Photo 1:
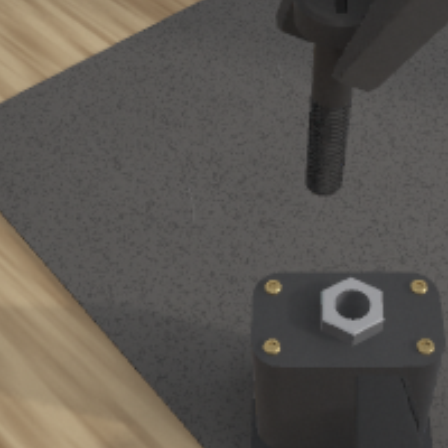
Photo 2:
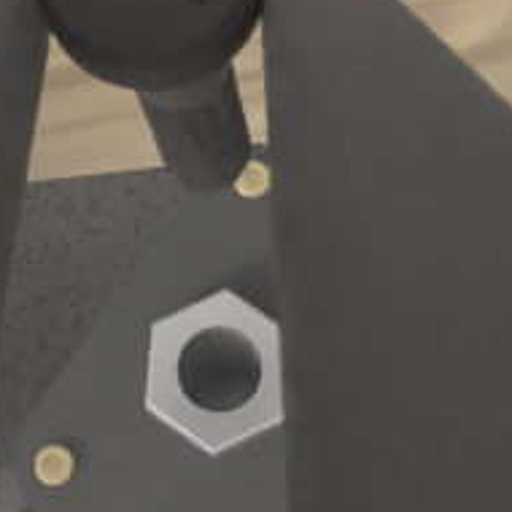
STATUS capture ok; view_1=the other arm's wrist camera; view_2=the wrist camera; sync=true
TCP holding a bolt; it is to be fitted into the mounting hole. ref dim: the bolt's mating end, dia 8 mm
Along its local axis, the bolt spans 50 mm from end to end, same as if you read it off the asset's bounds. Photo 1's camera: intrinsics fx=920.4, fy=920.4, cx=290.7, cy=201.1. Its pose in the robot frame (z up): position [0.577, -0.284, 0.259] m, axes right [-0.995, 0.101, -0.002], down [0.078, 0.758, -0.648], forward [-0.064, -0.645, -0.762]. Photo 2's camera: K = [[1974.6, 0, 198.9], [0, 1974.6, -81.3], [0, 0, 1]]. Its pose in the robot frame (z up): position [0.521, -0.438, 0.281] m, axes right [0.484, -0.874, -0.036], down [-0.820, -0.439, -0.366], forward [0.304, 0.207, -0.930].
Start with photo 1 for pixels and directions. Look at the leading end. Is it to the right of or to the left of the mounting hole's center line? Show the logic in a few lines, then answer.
Leading end at [323, 182], mounting hole at [352, 304]
Gap along the axis ≈ 54.2 mm
Pushed straight in, it lands at [318, 323]
Its miss has a component of 32.7 px to the left
Scale that way ≈ 3.89 px/mm
Offset = 32.7 / 3.89 = 8.4 mm
Answer: Left

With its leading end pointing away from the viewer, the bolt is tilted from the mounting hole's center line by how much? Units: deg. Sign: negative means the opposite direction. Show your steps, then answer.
Leading end at [323, 182]
30 mm back along its center line: [332, 79]
If it were straight, that would be at [327, 75]
The difference has a component of 3.6 px toward the viewer
At about 3.63 px/mm, that's 3.6 / 3.63 = 1.0 mm
Its rear end leans asin(1.0 / 30) = 2° that way, so its leading end points away from the viewer
Answer: 2

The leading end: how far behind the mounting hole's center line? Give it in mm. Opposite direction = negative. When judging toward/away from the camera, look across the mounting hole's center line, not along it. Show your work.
Leading end at [323, 182], mounting hole at [352, 304]
Gap along the axis ≈ 54.2 mm
Pushed straight in, it lands at [318, 323]
Its miss has a component of 21.2 px toward the viewer
Scale that way ≈ 3.26 px/mm
Offset = 21.2 / 3.26 = 6.5 mm
Answer: -6.5

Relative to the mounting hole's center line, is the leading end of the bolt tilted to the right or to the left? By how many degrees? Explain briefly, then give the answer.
Leading end at [323, 182]
30 mm back along its center line: [332, 79]
If it were straight, that would be at [327, 75]
The difference has a component of 5.4 px to the right
At about 5.39 px/mm, that's 5.4 / 5.39 = 1.0 mm
Its rear end leans asin(1.0 / 30) = 2° that way, so its leading end points to the left
Answer: Left, 2 deg

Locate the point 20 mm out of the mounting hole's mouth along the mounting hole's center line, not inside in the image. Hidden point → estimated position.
[356, 258]

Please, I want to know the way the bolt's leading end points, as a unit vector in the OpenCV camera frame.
[-0.03, 0.62, 0.78]

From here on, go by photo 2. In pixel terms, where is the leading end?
[206, 150]

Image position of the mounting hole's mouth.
[219, 369]

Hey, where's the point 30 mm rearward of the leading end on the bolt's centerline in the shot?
[174, 46]

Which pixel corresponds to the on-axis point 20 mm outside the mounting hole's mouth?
[214, 338]

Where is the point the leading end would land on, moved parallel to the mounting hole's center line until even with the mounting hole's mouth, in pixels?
[222, 273]

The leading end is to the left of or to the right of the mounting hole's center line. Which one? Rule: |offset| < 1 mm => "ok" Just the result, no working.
ok
